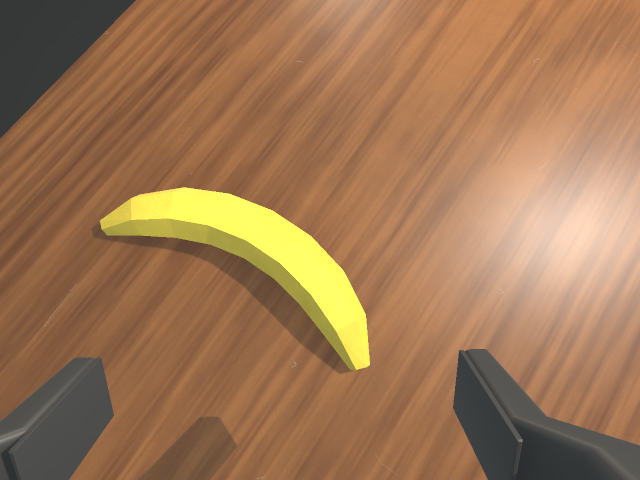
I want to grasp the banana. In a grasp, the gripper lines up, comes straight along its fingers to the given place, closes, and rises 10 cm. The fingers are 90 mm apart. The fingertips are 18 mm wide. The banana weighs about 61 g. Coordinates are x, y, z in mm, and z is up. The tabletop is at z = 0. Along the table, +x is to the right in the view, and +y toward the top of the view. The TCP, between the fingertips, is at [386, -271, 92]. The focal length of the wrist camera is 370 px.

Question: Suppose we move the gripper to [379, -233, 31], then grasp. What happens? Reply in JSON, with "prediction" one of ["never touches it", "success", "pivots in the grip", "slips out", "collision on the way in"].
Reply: {"prediction": "never touches it"}

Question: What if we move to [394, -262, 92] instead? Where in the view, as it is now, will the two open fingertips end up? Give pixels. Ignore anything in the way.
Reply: [140, 350] and [480, 343]

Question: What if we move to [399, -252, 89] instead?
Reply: [170, 314] and [493, 308]

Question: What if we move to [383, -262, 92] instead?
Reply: [101, 351] and [442, 344]
